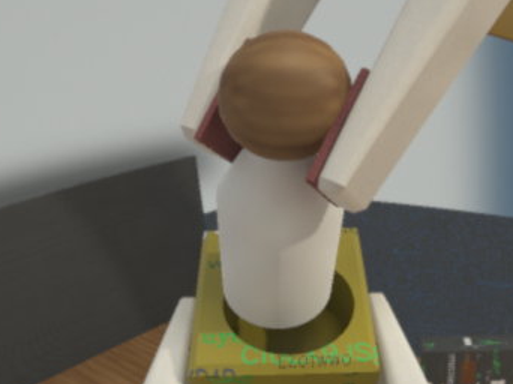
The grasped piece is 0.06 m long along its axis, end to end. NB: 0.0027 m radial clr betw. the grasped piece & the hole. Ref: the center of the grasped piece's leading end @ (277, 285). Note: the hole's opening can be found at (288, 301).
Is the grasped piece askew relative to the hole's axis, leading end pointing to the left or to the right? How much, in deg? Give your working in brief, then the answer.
Leading end at (277, 285)
50 mm back along its center line: (285, 92)
If it were straight, that would be at (271, 82)
The difference has a component of 13.7 px to the right
At about 6.09 px/mm, that's 13.7 / 6.09 = 2.2 mm
Its back end leans asin(2.2 / 50) = 3° that way, so its leading end points to the left
Answer: 3 degrees left

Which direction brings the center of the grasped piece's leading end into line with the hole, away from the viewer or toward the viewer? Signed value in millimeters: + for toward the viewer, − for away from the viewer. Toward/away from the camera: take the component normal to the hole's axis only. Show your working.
Leading end at (277, 285), hole at (288, 301)
Gap along the axis ≈ 1.2 mm
Pushed straight in, it lands at (277, 288)
Its miss has a component of 12.6 px away from the viewer
Scale that way ≈ 3.26 px/mm
Offset = 12.6 / 3.26 = 3.9 mm
Answer: 3.9

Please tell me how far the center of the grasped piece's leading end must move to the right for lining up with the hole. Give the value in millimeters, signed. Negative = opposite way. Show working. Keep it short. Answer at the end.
Leading end at (277, 285), hole at (288, 301)
Gap along the axis ≈ 1.2 mm
Pushed straight in, it lands at (277, 288)
Its miss has a component of 11.2 px to the left
Scale that way ≈ 4.4 px/mm
Offset = 11.2 / 4.4 = 2.5 mm
Answer: 2.5

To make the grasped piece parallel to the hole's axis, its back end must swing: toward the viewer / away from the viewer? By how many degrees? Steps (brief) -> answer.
If it were straight, the grasped piece would be seen about 43° from end-on
It's seen about 39° from end-on
Its back end leans 43 - 39 = 4° toward the viewer, so its leading end points away from the viewer
Answer: 4 degrees away
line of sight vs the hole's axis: 41 degrees
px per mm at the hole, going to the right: 4.4
